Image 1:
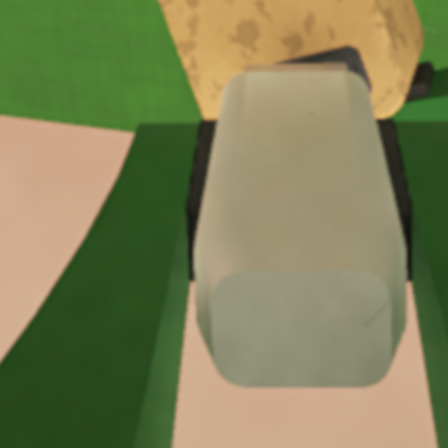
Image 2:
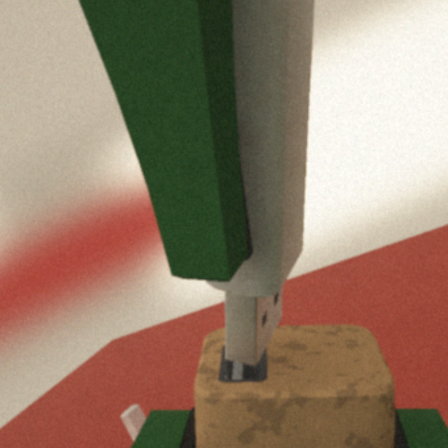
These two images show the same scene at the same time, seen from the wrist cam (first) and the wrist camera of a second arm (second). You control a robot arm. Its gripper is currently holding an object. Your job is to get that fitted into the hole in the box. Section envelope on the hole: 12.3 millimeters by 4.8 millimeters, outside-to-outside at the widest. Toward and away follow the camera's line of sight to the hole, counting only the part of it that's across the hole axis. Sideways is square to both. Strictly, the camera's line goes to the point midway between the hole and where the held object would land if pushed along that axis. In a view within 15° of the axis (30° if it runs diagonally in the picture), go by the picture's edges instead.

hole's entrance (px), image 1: (310, 82)
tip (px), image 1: (295, 82)
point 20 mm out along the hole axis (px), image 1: (265, 164)
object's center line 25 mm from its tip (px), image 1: (297, 165)
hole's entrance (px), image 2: (243, 361)
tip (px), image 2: (254, 338)
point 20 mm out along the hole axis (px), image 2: (240, 224)
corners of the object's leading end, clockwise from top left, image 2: (253, 312), (282, 318), (256, 367), (224, 360)
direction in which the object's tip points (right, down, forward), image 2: [-0.02, 0.90, 0.44]
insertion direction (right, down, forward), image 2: [0.02, 0.98, 0.18]
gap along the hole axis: 3.2 mm
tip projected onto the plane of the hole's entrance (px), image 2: (255, 360)
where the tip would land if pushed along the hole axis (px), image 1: (302, 70)
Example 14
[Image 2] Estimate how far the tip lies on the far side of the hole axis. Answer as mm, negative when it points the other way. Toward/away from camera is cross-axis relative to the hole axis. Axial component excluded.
0.5
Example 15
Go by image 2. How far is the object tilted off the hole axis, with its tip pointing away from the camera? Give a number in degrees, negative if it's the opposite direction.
16
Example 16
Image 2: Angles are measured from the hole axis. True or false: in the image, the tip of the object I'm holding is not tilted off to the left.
False
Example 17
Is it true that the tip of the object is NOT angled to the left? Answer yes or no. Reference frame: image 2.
no
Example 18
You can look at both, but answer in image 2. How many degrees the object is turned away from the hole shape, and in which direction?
19° clockwise
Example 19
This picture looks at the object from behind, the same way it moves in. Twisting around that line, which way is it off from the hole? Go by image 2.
Clockwise.
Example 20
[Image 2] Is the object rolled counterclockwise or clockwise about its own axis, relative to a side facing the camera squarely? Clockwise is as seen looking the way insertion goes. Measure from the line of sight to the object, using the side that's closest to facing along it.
clockwise
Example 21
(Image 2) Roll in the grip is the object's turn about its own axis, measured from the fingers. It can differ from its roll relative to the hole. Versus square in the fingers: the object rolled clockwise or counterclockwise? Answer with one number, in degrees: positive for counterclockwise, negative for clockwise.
0
